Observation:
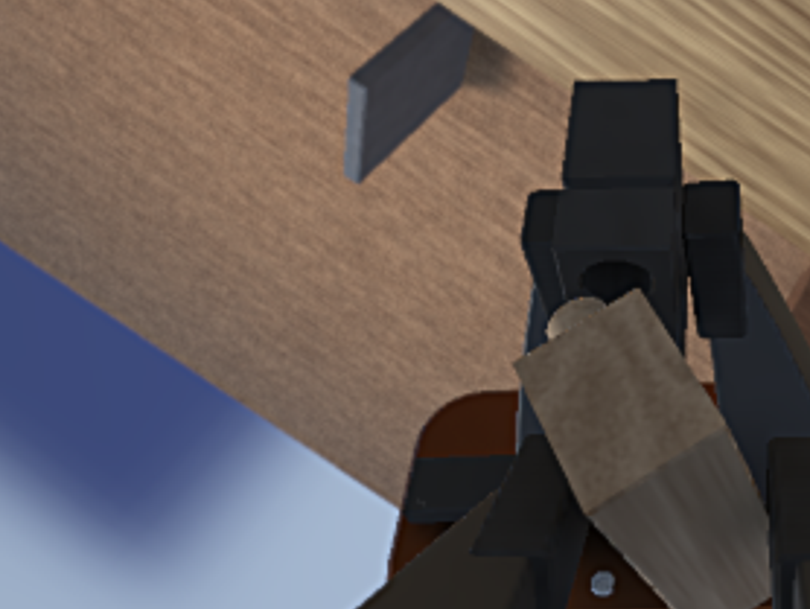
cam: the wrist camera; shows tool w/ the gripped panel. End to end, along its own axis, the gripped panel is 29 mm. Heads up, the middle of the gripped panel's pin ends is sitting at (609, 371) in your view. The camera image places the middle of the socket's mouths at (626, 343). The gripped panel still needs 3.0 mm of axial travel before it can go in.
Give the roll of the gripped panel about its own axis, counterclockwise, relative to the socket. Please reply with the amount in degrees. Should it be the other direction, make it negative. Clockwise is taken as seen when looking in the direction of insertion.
12
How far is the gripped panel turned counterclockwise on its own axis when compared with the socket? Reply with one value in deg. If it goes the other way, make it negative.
12
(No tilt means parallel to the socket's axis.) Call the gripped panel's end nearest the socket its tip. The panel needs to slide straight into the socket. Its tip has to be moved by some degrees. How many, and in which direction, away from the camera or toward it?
9 degrees, toward the camera.
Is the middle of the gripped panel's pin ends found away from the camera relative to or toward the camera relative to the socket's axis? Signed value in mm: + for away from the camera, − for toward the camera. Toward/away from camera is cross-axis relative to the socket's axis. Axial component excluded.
2.3
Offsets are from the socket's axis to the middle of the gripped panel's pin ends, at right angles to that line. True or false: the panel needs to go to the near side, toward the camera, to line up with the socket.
True
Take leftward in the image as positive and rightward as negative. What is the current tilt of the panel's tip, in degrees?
28°
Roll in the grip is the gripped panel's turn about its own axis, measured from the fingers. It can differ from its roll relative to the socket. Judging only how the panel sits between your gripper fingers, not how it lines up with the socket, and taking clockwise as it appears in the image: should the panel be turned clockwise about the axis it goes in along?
Yes
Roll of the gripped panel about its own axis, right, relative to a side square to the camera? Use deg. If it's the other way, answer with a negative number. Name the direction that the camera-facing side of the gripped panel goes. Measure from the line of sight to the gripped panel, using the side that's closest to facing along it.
-2
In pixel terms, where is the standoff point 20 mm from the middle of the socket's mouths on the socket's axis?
(617, 487)
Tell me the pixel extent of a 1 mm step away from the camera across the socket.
4.0
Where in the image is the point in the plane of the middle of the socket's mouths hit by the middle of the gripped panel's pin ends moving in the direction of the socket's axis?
(611, 352)
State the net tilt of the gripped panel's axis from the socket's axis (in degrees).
29 deg
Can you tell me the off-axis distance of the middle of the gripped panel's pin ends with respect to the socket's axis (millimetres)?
3.0 mm
